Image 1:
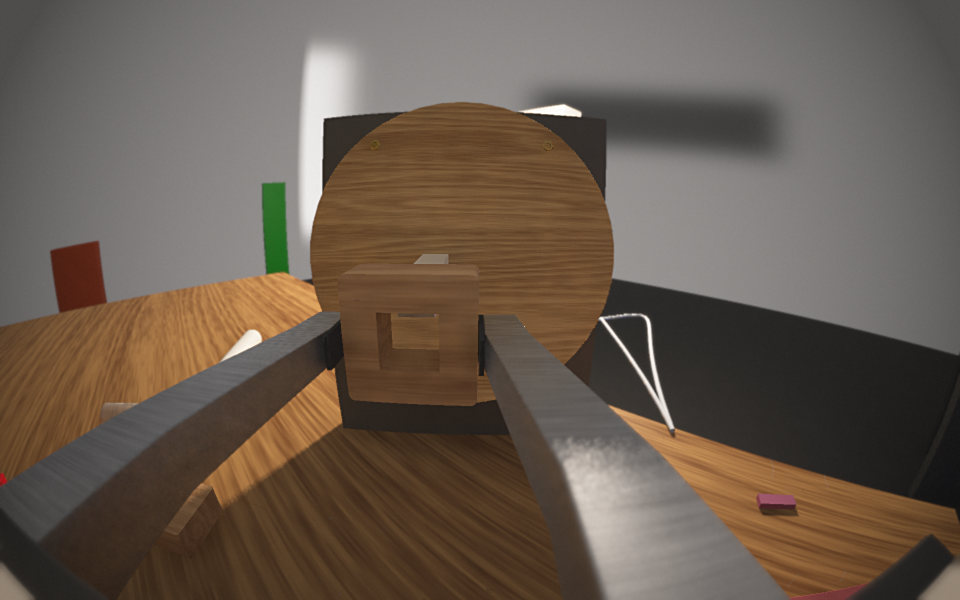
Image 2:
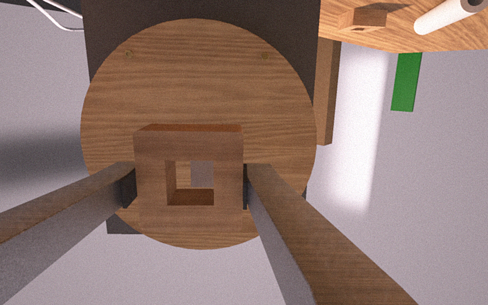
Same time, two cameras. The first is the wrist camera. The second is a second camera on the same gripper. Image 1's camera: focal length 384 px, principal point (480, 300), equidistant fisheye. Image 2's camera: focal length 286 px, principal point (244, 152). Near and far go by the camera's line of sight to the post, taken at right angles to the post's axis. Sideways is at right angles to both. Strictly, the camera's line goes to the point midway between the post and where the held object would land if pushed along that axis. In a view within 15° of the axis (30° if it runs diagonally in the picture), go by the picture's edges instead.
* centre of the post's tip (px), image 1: (415, 299)
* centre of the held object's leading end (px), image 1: (417, 323)
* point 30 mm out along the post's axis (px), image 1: (398, 327)
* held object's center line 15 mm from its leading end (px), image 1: (409, 340)
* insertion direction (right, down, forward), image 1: [-0.01, -0.25, 0.97]
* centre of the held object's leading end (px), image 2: (196, 169)
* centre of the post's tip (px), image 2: (204, 174)
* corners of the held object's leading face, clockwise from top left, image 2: (147, 123), (242, 124), (241, 211), (153, 211)
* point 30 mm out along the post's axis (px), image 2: (194, 201)
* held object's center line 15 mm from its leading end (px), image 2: (190, 181)
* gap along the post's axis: 0.99 cm
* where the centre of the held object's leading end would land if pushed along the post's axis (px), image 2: (199, 162)
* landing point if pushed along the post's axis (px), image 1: (421, 314)
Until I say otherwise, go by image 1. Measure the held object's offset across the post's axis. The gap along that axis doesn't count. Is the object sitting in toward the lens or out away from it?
out
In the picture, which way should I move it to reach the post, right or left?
left
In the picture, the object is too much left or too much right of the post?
Too much right
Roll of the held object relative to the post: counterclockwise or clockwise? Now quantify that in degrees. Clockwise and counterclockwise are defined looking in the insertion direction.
0.0°
